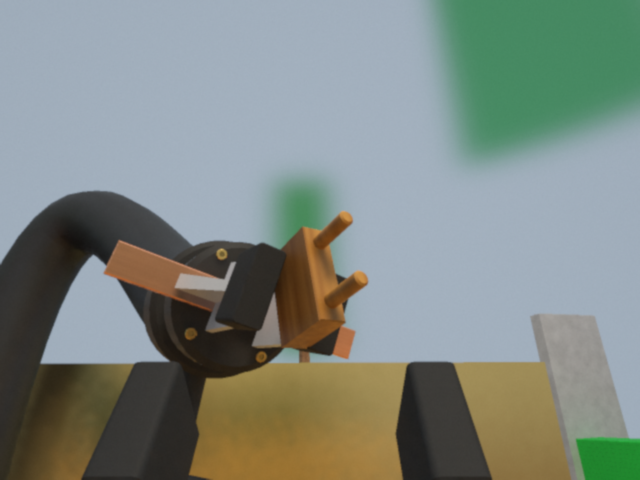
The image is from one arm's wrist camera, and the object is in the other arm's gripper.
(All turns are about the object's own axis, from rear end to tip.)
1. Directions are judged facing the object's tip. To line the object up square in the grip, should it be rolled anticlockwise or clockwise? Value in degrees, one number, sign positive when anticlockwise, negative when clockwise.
-17
